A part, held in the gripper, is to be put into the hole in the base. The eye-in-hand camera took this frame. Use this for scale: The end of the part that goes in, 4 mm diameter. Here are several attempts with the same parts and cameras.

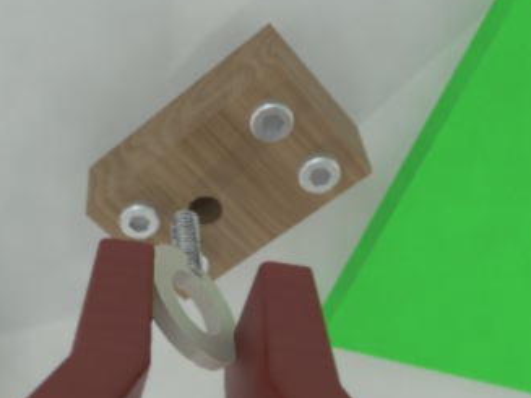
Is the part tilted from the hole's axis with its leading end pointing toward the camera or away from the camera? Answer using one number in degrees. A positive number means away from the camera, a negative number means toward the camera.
0.0
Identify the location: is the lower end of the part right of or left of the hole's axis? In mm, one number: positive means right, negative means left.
-3
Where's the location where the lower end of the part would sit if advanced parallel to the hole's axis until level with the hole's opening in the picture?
[184, 212]

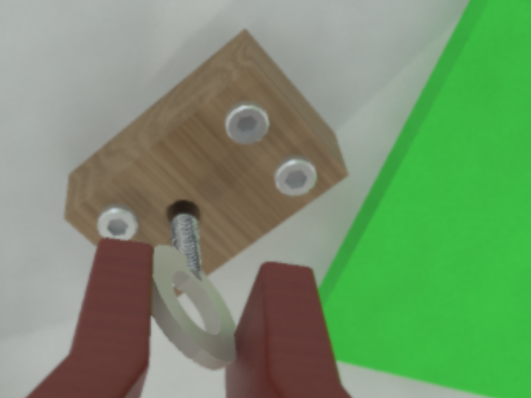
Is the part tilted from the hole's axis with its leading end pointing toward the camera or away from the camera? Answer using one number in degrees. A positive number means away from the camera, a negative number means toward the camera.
0.0
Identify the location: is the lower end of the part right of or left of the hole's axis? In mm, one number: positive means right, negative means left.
0
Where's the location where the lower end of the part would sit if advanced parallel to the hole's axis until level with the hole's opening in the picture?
[183, 215]

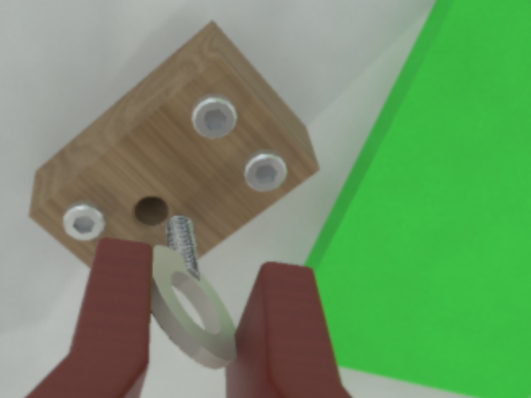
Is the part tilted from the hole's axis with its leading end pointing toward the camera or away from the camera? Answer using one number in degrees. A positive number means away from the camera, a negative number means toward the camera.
+0.4
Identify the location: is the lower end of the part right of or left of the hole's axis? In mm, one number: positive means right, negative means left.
+4
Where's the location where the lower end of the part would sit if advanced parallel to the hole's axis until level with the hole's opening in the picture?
[179, 225]

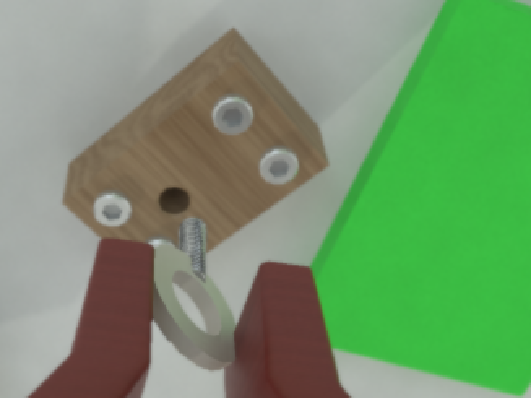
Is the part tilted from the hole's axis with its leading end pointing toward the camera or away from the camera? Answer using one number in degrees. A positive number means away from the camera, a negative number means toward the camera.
+1.2
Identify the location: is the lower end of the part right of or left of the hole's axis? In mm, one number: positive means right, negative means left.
+3
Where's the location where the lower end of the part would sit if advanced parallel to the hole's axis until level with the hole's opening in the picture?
[191, 187]

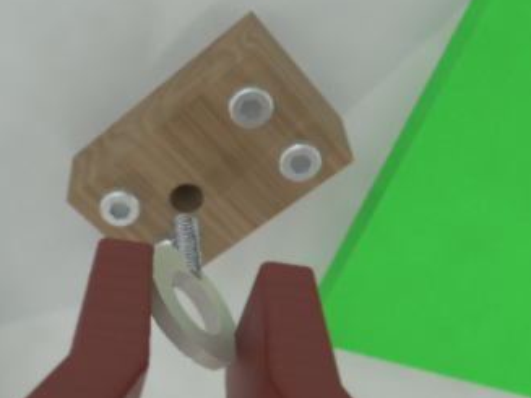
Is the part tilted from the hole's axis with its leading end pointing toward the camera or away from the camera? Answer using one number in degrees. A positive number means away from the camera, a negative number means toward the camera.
+0.5
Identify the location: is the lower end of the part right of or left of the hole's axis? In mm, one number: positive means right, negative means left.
0
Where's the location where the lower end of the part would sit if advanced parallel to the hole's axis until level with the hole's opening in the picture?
[184, 214]

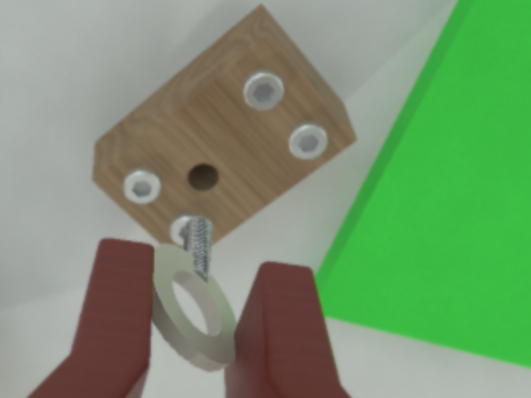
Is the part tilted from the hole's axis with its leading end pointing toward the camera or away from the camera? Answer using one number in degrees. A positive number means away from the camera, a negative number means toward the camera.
+1.5
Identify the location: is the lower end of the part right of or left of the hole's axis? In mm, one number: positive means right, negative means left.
-1
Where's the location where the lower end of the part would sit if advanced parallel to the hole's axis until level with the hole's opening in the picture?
[194, 175]

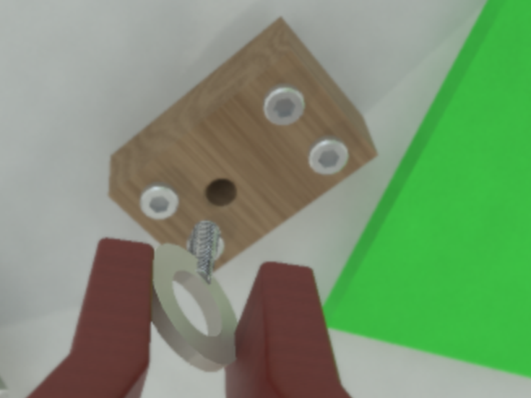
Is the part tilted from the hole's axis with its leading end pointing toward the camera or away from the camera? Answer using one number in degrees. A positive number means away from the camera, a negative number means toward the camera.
+4.0
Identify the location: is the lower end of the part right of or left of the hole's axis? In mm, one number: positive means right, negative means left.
-3
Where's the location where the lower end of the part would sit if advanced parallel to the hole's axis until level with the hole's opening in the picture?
[202, 190]

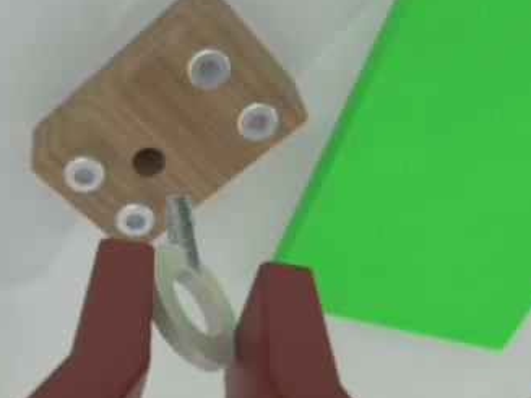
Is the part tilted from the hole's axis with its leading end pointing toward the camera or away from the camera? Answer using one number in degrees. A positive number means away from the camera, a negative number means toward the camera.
-10.7
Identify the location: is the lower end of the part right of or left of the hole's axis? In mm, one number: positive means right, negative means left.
+3
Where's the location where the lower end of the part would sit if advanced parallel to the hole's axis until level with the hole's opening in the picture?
[172, 167]
